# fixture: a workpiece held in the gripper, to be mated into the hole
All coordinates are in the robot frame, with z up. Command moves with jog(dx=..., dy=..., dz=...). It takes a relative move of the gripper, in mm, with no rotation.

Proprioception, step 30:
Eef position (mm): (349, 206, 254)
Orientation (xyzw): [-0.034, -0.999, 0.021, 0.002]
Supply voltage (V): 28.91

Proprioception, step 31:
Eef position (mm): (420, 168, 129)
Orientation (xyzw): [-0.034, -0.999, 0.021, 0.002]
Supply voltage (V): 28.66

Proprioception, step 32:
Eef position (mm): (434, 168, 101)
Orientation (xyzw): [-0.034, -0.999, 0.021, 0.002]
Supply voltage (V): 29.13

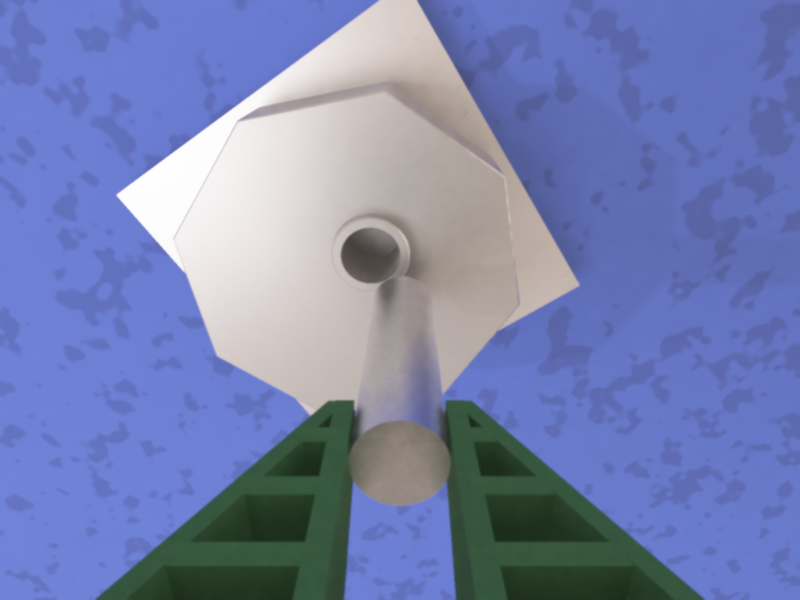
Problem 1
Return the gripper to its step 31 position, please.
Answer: jog(dx=-14, dy=0, dz=28)

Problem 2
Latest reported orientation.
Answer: [-0.034, -0.999, 0.021, 0.002]

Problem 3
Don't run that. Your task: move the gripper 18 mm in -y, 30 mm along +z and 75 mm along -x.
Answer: jog(dx=-75, dy=-18, dz=30)
